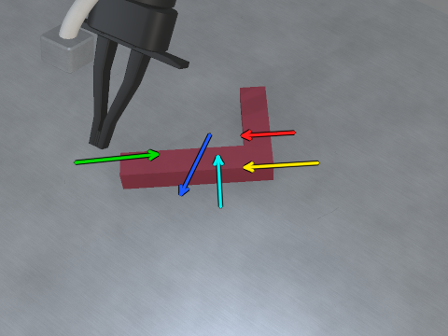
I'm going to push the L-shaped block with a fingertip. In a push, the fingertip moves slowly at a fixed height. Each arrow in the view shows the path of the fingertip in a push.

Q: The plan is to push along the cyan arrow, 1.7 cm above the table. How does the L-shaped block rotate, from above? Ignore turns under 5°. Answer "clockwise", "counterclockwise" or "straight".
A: straight
